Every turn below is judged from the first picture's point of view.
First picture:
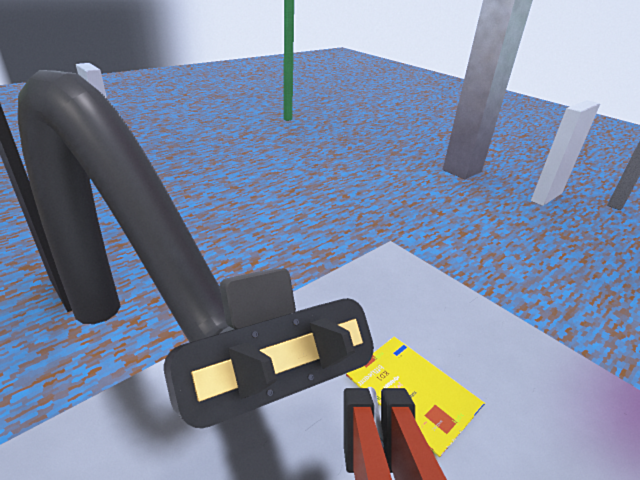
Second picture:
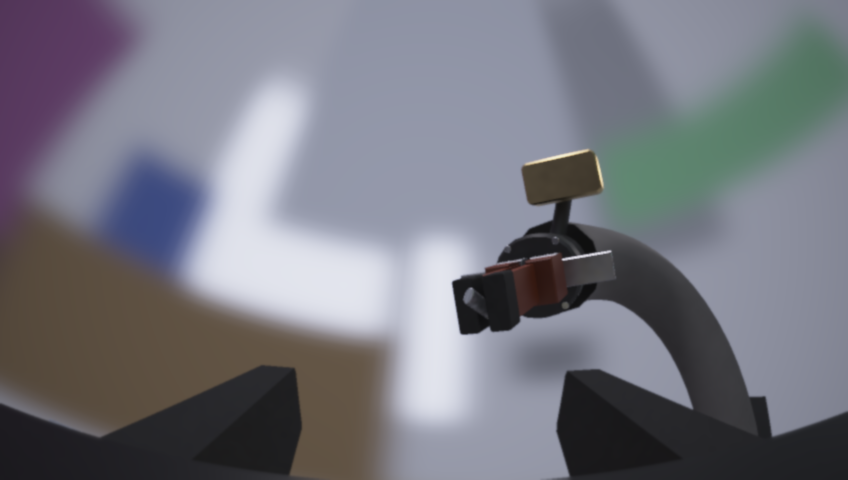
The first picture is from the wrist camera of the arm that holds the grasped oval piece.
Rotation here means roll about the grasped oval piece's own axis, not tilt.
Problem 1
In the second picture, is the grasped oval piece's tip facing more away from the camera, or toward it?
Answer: toward
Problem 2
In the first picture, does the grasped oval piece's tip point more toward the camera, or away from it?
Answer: away
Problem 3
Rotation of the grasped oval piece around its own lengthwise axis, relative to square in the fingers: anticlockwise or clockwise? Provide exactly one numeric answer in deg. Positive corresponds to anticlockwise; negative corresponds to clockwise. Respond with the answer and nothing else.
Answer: 20
